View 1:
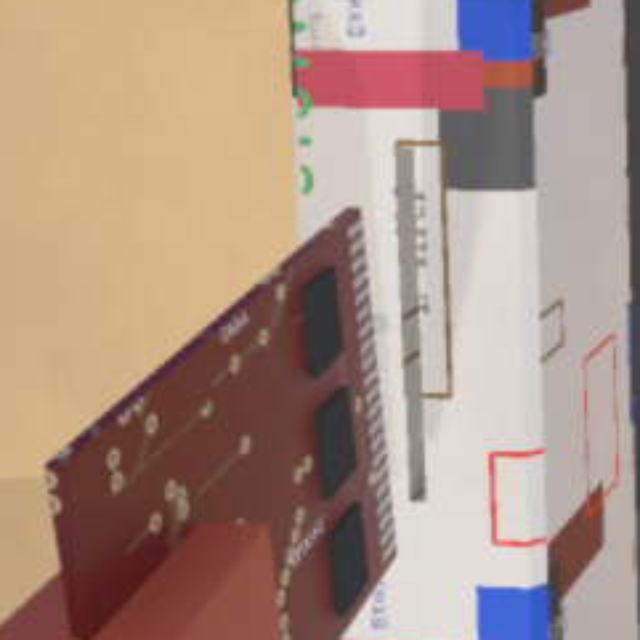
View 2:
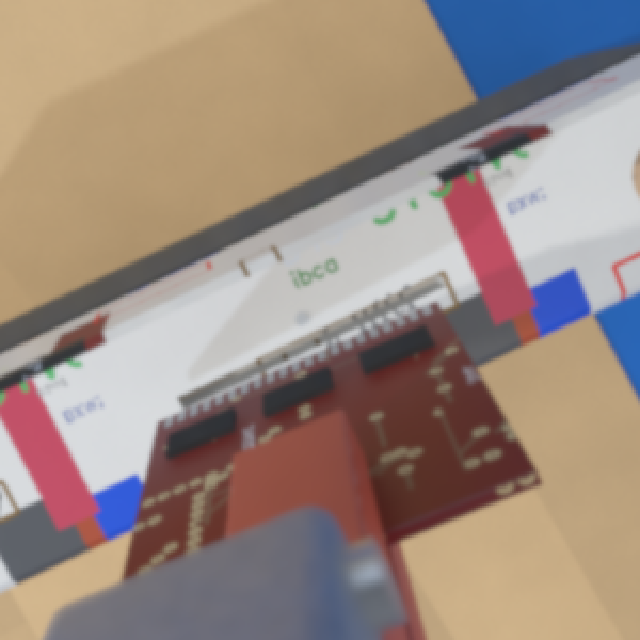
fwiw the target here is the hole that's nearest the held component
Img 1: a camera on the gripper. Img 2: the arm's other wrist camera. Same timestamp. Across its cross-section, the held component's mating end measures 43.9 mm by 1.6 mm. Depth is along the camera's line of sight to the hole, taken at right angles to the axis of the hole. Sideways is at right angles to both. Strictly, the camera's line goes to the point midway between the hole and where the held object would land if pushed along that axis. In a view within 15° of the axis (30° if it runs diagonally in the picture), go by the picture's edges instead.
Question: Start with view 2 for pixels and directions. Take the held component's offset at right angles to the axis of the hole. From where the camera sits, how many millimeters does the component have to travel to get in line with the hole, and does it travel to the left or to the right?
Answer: 3.3 mm, to the right
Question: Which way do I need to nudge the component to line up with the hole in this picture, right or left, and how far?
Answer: Right, 3.3 mm
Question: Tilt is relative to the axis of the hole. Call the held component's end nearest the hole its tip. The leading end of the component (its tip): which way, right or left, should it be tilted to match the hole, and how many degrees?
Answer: Left, 4°
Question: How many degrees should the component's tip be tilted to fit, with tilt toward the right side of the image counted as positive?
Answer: -4°
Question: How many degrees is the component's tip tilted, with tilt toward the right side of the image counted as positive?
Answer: 4°
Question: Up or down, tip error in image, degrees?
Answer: Up 8°
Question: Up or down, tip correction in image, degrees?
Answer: Down 8°
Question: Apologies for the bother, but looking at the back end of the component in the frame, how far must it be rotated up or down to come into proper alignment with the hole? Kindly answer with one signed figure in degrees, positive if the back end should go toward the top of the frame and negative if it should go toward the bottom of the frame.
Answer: +8°
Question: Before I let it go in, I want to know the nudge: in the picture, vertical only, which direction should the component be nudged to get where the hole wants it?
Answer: Up
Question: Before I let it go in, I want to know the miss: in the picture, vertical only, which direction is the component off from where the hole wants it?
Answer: Down
